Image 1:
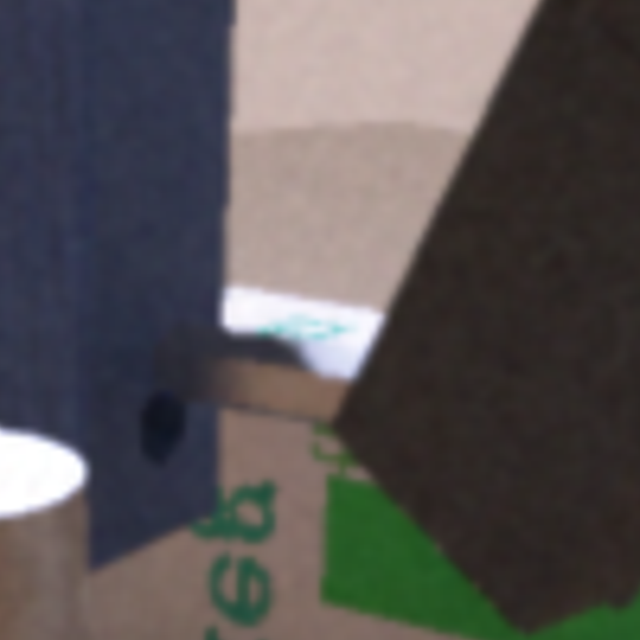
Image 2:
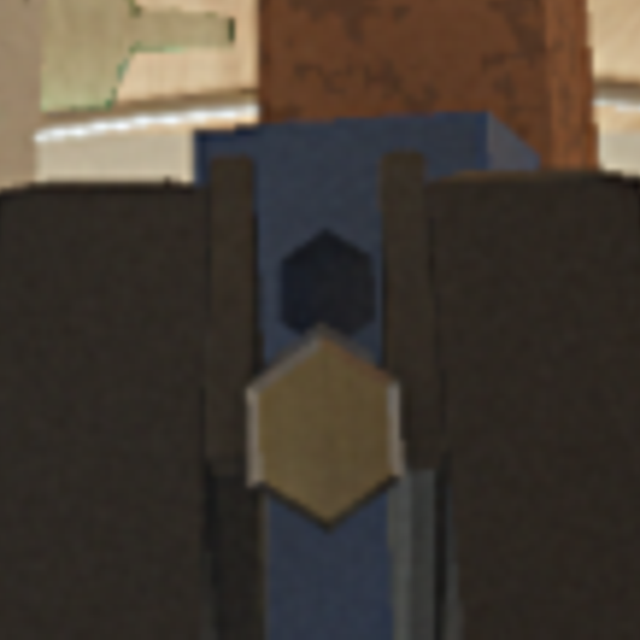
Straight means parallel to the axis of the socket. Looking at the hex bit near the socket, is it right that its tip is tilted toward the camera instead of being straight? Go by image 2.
No
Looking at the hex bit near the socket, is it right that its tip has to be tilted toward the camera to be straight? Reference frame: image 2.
Yes
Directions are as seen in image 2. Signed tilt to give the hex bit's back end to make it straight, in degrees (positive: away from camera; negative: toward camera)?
+16°
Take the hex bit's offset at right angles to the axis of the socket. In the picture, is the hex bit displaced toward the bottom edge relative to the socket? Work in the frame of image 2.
Yes
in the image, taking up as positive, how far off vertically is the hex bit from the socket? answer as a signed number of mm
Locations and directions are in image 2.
-4.8 mm
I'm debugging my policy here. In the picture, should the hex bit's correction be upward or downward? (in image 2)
Upward
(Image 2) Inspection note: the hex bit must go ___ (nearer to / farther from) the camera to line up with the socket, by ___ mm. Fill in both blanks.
Farther from, 1.6 mm
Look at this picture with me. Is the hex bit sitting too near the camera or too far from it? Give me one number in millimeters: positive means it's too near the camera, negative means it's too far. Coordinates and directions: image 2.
+1.6 mm
